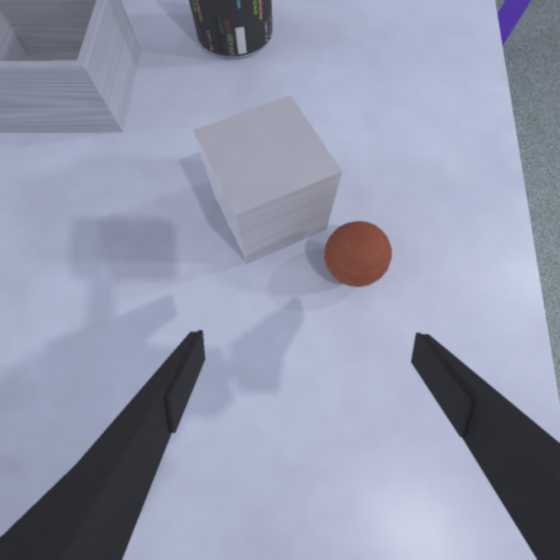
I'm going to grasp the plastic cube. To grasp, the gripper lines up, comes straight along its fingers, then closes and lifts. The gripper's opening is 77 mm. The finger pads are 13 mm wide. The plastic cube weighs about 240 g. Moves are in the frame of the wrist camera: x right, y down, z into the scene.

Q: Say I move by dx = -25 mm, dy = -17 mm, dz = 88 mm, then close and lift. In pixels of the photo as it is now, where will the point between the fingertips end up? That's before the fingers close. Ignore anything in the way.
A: [257, 290]

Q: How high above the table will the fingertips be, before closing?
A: 14 mm

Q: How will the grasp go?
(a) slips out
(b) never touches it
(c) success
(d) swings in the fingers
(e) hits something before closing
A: b
